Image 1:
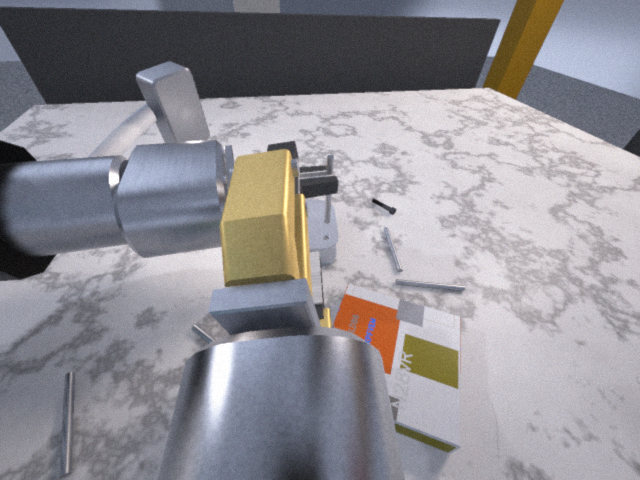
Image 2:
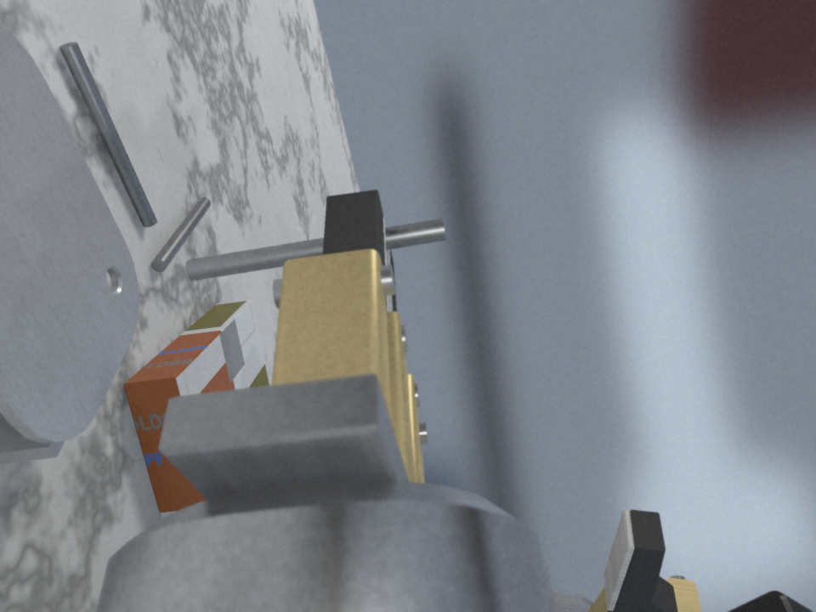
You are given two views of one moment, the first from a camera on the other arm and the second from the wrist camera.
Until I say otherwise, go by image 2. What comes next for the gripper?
It's lined up and straight, so slide it straight in.
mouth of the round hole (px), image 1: (326, 237)
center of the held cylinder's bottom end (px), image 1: (327, 221)
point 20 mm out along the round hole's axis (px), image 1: (327, 219)
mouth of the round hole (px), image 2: (114, 280)
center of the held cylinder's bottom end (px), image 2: (190, 270)
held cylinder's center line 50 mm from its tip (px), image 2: (415, 234)
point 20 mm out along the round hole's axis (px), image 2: (202, 268)
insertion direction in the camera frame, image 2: [-0.99, 0.12, 0.06]
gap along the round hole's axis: 17.3 mm
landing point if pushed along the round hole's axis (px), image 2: (114, 280)
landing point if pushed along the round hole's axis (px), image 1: (325, 237)
